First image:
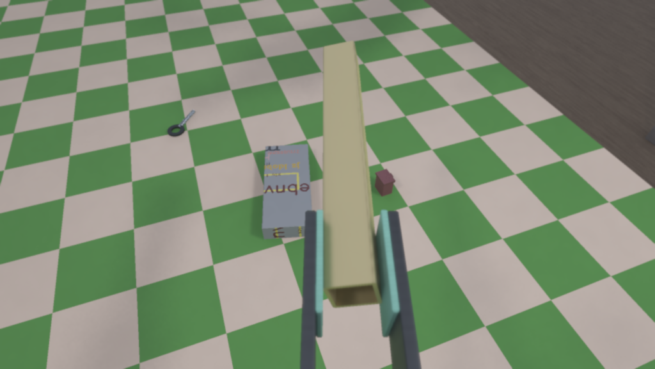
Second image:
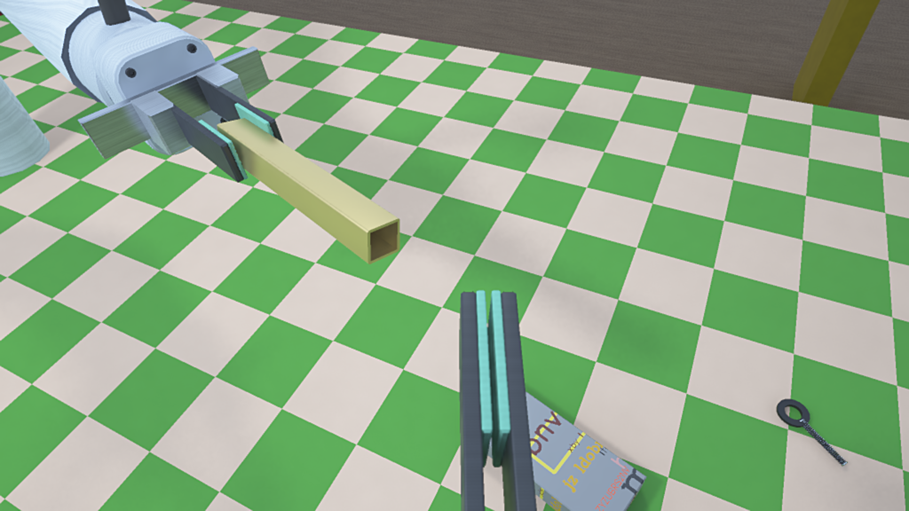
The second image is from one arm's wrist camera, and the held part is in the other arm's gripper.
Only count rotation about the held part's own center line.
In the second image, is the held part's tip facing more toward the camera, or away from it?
toward

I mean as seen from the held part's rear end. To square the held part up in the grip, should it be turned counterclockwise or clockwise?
clockwise
